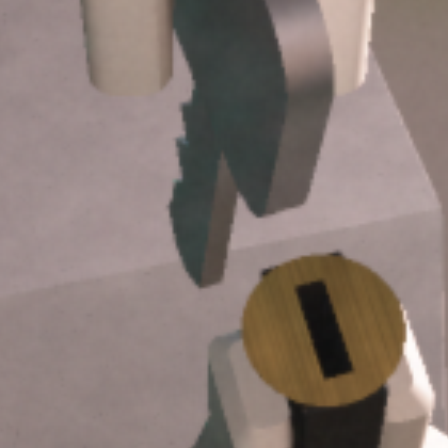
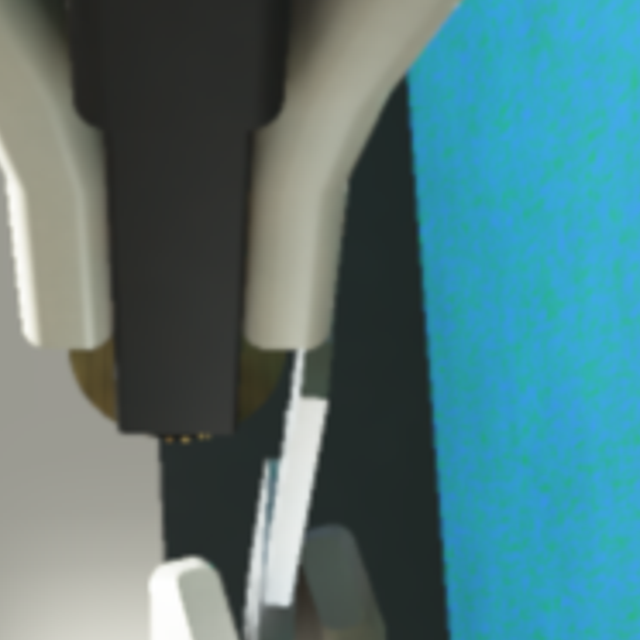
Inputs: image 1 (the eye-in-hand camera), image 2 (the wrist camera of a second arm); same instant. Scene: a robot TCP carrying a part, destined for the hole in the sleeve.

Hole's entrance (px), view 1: [323, 328]
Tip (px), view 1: [192, 255]
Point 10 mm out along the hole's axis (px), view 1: [328, 277]
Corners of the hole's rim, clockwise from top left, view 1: [294, 286], [323, 279], [354, 372], [323, 379]
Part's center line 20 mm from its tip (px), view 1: [206, 153]
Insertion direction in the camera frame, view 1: [0.00, 0.56, 0.83]
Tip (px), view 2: [319, 326]
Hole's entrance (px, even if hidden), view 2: [177, 344]
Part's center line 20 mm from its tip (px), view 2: [293, 482]
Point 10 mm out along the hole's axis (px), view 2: [176, 419]
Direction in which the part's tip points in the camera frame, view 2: [0.05, -0.63, -0.77]
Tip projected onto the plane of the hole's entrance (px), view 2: [326, 267]
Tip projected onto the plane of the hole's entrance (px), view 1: [193, 294]
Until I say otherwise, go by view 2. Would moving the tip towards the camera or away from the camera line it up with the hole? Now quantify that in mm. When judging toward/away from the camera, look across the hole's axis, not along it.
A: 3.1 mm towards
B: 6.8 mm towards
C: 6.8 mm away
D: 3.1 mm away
B
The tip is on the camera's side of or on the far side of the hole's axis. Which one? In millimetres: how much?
6.8 mm to the far side
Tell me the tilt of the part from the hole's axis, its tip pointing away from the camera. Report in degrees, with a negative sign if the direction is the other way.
6
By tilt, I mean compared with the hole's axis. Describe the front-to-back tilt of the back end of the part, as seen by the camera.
Leaning toward the camera
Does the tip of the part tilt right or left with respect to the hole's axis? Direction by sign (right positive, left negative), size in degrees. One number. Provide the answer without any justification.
2
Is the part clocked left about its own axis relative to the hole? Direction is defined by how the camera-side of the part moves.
Yes
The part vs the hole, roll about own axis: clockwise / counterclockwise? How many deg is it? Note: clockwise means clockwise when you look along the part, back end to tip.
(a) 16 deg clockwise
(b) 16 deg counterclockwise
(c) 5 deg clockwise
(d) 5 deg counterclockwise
d
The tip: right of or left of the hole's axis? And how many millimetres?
9.6 mm right
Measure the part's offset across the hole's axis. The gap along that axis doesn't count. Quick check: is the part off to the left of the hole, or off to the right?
It's off to the right.
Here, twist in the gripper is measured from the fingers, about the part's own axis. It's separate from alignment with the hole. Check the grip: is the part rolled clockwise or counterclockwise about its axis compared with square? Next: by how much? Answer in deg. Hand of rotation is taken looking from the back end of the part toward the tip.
20 deg counterclockwise
